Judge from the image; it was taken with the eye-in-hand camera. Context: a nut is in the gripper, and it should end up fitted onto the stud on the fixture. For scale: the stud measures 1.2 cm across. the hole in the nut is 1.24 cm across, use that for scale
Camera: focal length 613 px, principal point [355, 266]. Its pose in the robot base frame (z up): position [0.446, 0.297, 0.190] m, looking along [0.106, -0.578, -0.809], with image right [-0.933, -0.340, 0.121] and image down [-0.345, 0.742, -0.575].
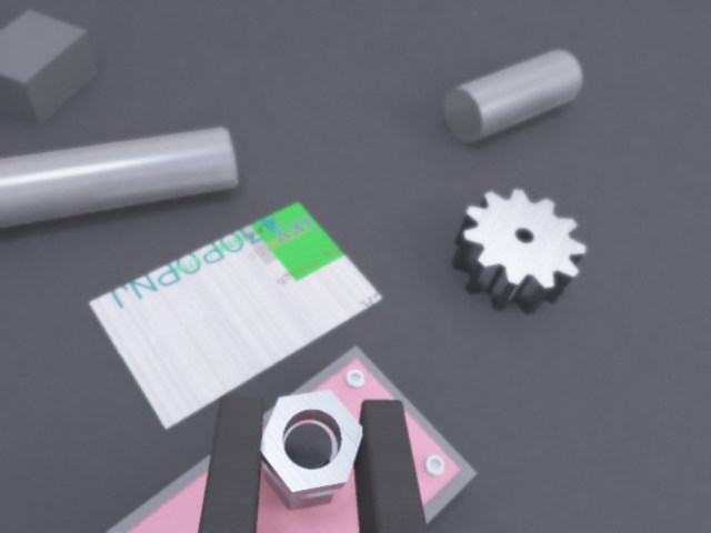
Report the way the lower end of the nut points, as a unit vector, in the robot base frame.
[0.05, -0.13, -0.99]
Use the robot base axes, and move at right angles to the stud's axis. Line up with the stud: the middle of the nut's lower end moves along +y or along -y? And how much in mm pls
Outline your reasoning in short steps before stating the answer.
Move right ≈ -0.3 mm, along [-0.98, -0.22, 0.00]
Move to the far side ≈ 5.2 mm, along [0.22, -0.98, 0.00]
y: -0.3 × -0.22 + 5.2 × -0.98 = -5.0 mm
So: -y, 5.0 mm
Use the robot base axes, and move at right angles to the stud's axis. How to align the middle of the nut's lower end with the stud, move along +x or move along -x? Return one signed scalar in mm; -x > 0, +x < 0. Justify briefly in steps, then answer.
Move right ≈ -0.3 mm, along [-0.98, -0.22, 0.00]
Move to the far side ≈ 5.2 mm, along [0.22, -0.98, 0.00]
x: -0.3 × -0.98 + 5.2 × 0.22 = 1.4 mm
So: -1.4
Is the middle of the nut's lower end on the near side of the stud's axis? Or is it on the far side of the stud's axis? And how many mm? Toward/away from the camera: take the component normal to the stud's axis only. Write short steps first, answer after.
Lower end at [309, 448], stud at [308, 444]
Gap along the axis ≈ 12.6 mm
Pushed straight on, it lands at [306, 465]
Its miss has a component of 21.2 px to the near side
Scale that way ≈ 4.12 px/mm
Offset = 21.2 / 4.12 = 5.1 mm
So: near side, 5.1 mm
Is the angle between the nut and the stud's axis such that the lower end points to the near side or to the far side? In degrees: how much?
far side, 8°
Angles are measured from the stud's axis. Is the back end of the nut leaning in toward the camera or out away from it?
toward
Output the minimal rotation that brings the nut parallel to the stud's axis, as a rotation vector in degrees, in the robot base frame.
[7, 3, 0]
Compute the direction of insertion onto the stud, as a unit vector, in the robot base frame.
[0.00, 0.00, -1.00]
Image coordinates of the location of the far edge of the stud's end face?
[312, 422]
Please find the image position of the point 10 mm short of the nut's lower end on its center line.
[312, 438]
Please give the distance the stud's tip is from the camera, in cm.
15.6 cm
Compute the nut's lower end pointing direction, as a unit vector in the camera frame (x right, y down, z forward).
[-0.12, 0.46, 0.88]
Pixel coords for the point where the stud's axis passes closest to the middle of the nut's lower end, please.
[312, 425]
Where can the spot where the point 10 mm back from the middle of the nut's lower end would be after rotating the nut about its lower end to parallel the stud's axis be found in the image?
[312, 432]
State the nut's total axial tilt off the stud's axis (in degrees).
8°
